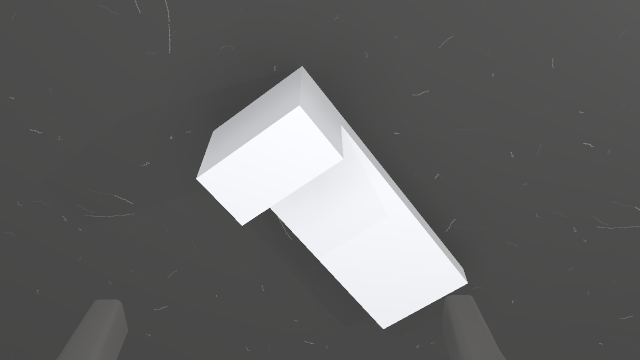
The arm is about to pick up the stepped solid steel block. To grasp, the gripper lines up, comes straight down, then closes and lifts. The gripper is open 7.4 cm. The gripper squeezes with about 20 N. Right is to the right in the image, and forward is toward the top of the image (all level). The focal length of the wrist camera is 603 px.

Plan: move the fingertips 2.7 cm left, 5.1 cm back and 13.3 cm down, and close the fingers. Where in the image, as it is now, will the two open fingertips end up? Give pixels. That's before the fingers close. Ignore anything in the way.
[165, 204] and [323, 202]

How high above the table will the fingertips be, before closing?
1.4 cm

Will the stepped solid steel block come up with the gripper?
No
